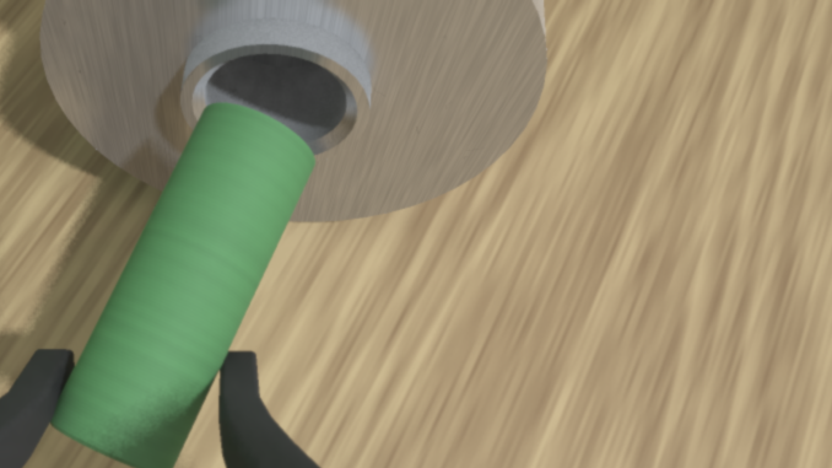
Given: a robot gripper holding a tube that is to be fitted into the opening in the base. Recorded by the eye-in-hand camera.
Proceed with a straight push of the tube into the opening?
Not yet. Tilt the tube's tail end 19 degrees right and 11 degrees to the near side, pivoting on its tip. Shift the tube 2 mm right and 3 mm to the far side. Then slide it straight in.
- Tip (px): (258, 140)
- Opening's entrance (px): (273, 112)
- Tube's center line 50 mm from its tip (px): (131, 402)
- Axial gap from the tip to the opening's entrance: 9 mm
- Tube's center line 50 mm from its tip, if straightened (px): (226, 422)
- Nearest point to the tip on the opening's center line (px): (269, 153)
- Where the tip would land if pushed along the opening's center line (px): (263, 99)
